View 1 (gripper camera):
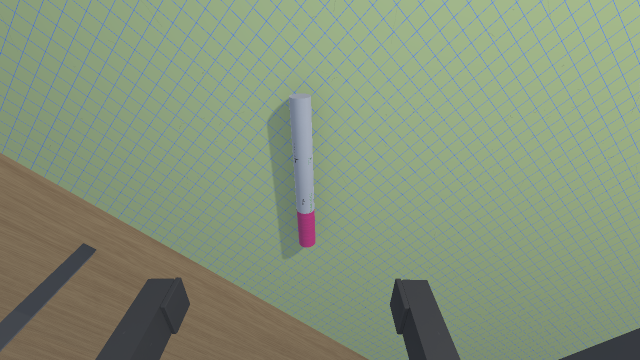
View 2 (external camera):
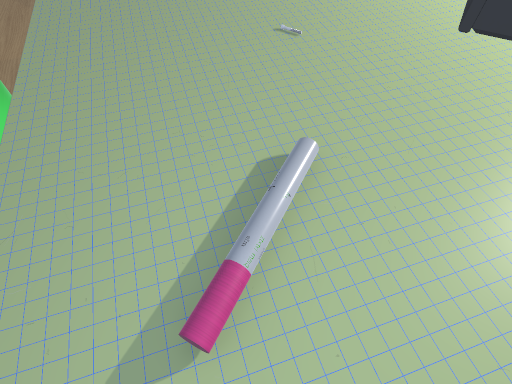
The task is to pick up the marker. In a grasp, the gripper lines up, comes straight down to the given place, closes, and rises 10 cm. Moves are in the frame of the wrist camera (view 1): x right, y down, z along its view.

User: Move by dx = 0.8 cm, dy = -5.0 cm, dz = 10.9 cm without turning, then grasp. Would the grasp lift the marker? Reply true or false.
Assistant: true

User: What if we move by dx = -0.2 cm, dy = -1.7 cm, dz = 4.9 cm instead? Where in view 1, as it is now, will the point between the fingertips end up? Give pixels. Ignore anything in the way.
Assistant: (295, 233)

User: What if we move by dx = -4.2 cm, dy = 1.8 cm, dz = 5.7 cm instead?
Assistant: (236, 284)

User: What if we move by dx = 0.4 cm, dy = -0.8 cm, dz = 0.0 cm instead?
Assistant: (298, 274)

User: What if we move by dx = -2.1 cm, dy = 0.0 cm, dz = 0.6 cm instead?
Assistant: (247, 286)

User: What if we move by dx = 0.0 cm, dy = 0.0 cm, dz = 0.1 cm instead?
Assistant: (289, 290)

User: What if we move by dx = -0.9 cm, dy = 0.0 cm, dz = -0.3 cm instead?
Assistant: (269, 293)

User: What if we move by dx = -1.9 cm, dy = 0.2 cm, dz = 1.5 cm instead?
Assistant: (255, 282)
